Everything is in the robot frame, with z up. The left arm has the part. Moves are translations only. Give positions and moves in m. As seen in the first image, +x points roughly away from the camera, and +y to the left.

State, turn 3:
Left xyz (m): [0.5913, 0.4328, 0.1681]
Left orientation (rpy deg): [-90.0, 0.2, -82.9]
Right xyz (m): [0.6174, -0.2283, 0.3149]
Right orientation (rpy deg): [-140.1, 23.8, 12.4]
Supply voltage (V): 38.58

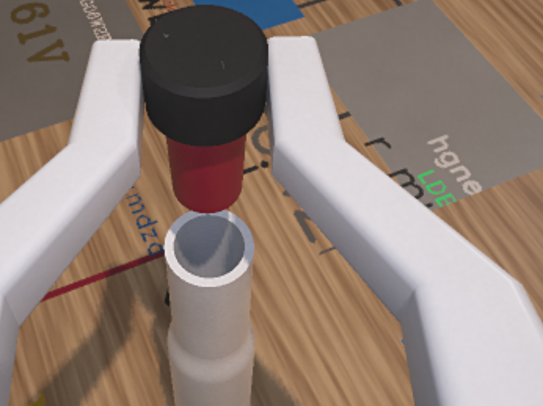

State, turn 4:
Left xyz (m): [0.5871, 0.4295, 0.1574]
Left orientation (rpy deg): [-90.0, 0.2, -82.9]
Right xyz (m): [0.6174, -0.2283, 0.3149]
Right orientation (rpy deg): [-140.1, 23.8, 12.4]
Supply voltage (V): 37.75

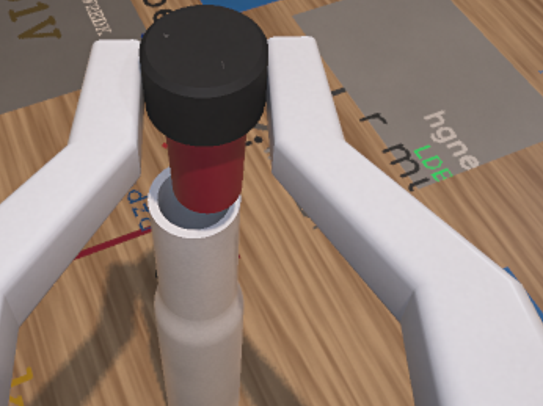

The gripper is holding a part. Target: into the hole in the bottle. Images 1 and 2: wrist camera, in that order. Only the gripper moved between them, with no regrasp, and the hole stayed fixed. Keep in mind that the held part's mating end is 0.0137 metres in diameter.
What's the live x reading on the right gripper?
0.6174
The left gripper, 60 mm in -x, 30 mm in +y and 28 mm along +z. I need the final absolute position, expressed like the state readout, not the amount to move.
[0.5271, 0.4595, 0.1854]
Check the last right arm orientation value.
[-140.1, 23.8, 12.4]
